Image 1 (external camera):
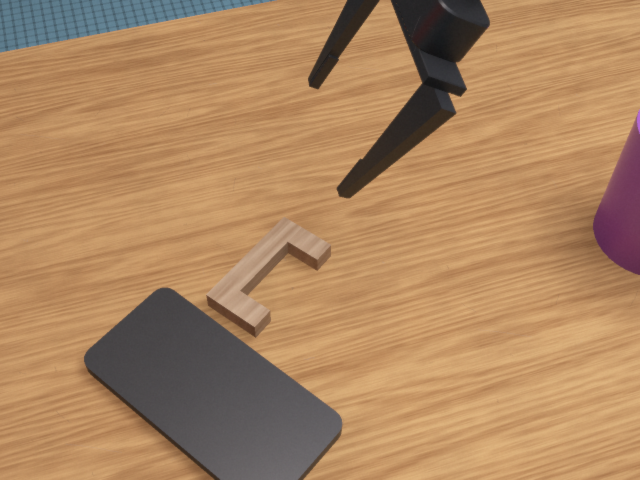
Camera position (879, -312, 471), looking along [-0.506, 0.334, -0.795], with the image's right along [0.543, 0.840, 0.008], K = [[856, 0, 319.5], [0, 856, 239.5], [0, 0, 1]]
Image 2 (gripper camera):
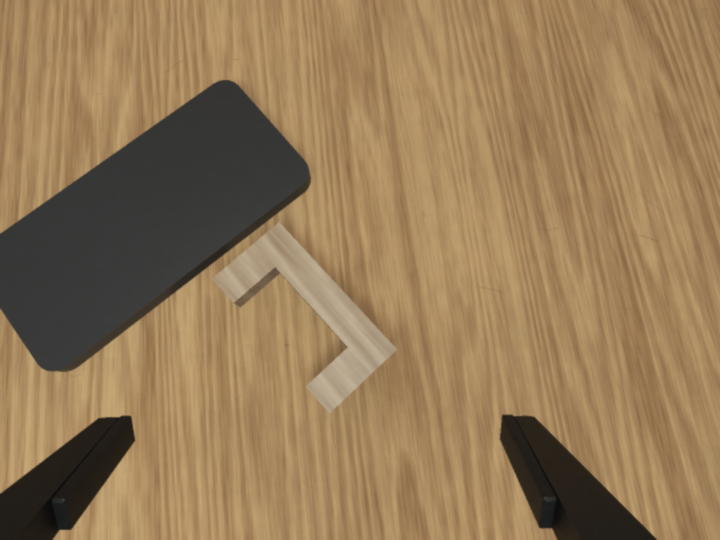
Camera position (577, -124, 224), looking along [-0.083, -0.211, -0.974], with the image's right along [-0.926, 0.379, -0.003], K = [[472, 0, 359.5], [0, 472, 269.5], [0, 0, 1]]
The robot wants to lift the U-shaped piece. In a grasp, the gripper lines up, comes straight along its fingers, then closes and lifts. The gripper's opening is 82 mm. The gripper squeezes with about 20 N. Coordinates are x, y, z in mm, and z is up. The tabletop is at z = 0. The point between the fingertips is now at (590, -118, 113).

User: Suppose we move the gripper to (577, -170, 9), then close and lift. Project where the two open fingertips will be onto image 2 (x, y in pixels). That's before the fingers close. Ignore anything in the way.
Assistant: (235, 285) and (412, 285)

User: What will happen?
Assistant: A finger hits the U-shaped piece on the way in.
